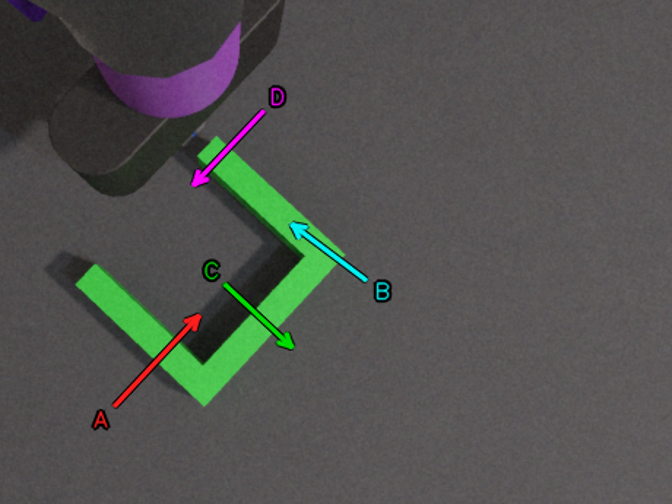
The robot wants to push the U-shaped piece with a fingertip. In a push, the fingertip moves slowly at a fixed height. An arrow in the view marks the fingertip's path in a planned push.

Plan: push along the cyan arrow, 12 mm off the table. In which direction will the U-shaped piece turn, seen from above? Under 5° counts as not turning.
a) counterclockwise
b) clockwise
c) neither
a
